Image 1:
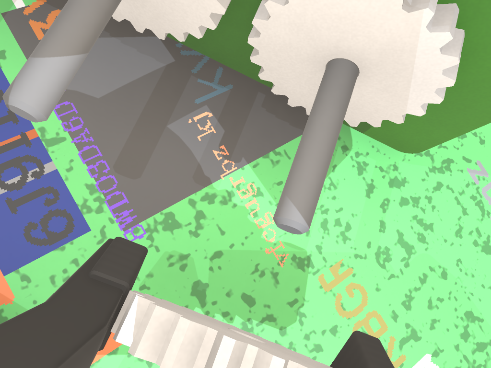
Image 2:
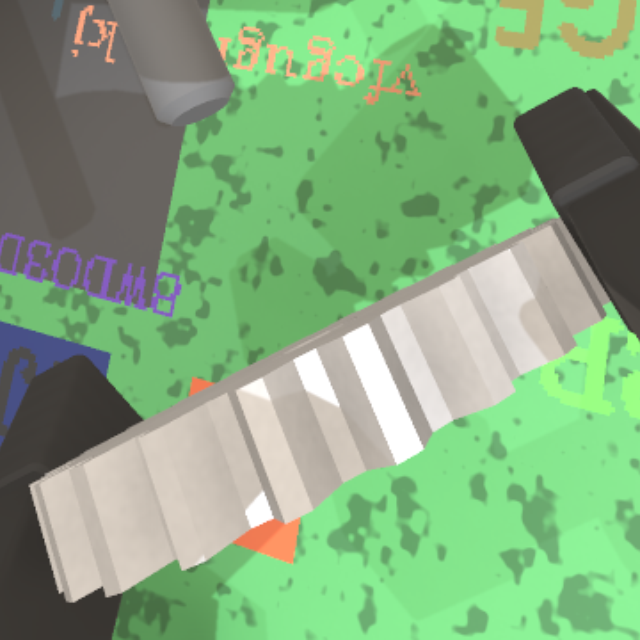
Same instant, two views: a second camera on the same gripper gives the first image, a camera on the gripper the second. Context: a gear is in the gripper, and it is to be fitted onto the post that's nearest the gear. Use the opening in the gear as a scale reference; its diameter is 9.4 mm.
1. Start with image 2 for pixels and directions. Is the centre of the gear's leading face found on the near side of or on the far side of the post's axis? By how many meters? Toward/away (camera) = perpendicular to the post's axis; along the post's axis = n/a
0.004 m to the far side
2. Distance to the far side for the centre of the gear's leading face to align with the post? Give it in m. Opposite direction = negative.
-0.004
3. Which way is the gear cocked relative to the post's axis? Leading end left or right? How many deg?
1° right
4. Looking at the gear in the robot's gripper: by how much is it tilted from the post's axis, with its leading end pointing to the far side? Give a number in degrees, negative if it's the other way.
+1
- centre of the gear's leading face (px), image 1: (247, 336)
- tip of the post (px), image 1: (289, 229)
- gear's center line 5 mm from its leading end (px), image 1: (239, 359)
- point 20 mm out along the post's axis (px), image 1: (260, 314)
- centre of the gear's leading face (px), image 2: (314, 338)
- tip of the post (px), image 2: (200, 112)
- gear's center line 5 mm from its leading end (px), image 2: (335, 388)
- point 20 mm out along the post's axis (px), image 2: (280, 294)
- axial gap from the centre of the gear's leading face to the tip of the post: 0.025 m
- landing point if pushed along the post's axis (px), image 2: (215, 114)
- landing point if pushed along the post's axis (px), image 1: (283, 230)
